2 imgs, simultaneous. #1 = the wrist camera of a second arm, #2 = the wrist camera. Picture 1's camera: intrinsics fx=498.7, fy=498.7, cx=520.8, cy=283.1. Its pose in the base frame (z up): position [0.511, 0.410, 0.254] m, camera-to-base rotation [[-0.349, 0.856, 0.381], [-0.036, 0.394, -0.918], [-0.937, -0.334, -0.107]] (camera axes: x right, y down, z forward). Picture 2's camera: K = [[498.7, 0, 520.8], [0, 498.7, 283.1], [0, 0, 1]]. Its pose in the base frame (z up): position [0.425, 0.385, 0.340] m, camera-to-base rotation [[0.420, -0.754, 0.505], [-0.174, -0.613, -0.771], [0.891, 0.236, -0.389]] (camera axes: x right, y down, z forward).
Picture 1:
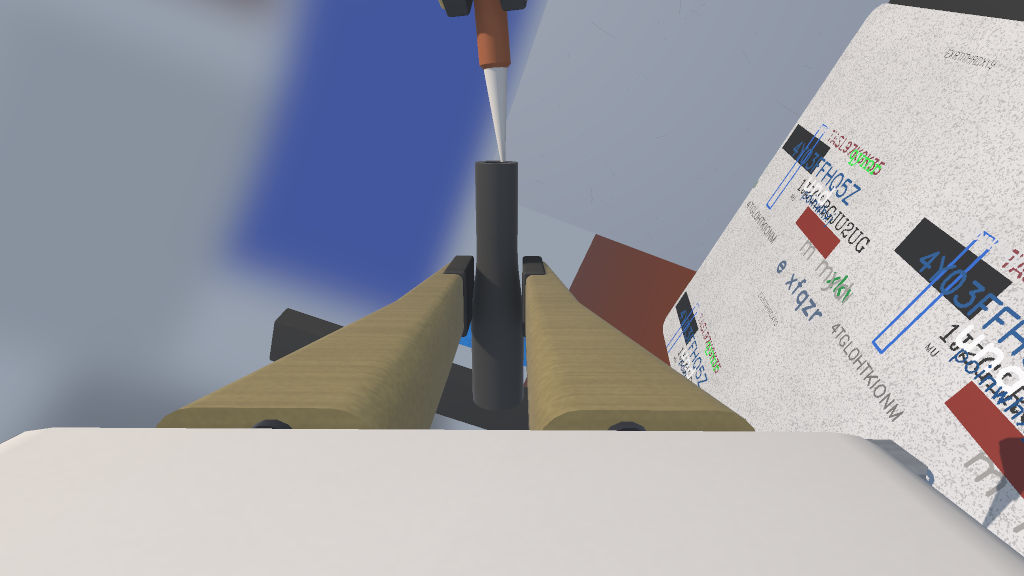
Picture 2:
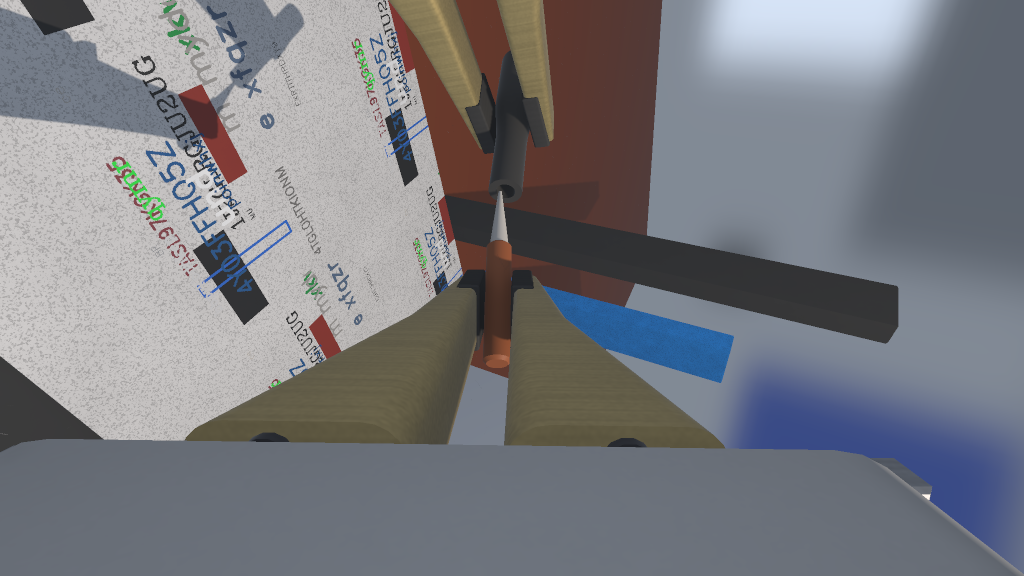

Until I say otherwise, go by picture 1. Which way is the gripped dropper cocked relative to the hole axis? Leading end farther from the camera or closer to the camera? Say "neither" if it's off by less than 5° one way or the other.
neither
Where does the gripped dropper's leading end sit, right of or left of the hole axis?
right
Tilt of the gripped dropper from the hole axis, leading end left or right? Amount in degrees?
right, 5°
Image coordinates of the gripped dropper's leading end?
(503, 161)
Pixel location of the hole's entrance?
(496, 162)
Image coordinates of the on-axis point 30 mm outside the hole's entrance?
(495, 44)
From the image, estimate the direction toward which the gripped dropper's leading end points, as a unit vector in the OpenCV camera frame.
[0.07, 0.95, 0.30]
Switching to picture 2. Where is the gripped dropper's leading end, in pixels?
(500, 192)
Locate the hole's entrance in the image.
(505, 191)
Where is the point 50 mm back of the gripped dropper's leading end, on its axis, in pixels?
(498, 313)
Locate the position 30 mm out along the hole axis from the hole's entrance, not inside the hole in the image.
(497, 259)
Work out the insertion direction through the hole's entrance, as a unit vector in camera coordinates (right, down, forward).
[0.07, -0.84, 0.54]
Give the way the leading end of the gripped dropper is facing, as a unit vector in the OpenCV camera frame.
[-0.01, -0.84, 0.54]
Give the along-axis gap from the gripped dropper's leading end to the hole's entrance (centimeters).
0.02 cm
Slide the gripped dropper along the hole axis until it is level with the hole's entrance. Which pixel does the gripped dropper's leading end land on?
(500, 191)
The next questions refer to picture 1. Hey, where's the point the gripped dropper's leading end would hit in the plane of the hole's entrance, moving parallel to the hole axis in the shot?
(503, 162)
